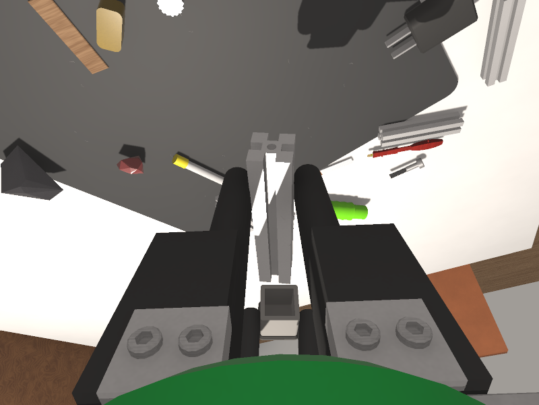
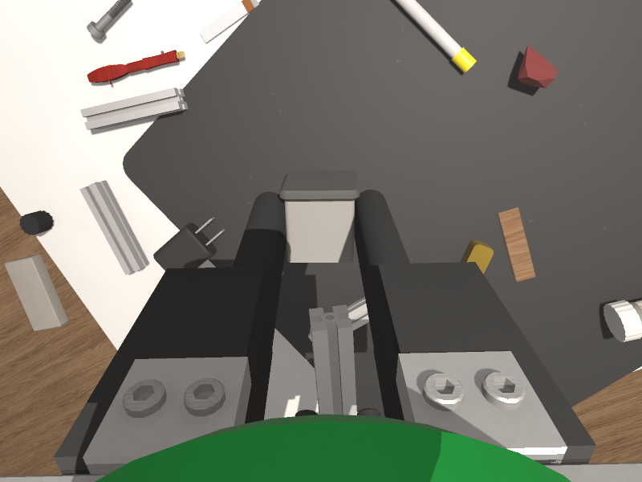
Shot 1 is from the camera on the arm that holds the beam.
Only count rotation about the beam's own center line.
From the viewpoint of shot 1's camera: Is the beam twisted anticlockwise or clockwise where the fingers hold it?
clockwise
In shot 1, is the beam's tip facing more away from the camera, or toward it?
away
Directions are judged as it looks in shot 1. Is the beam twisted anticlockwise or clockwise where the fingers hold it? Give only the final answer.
clockwise
